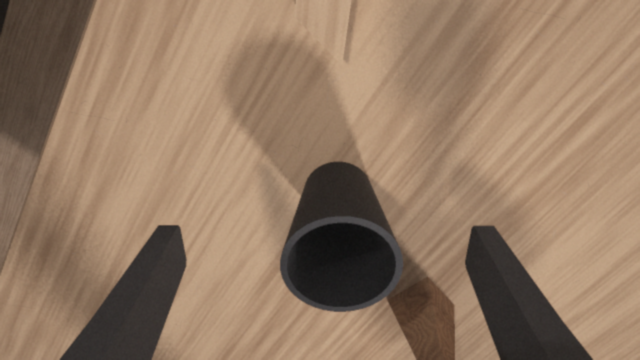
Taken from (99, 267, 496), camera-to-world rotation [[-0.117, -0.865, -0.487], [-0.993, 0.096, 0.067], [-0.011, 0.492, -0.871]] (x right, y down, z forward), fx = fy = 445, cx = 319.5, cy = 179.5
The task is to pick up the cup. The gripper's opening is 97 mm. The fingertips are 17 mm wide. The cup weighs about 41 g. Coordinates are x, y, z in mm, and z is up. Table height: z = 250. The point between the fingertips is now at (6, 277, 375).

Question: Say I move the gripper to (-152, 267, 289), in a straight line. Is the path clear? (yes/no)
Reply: no

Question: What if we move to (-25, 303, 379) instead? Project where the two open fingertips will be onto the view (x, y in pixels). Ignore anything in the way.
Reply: (134, 323) and (397, 324)

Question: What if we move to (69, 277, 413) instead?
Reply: (44, 107) and (537, 106)

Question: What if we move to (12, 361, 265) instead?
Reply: (89, 128) and (261, 127)
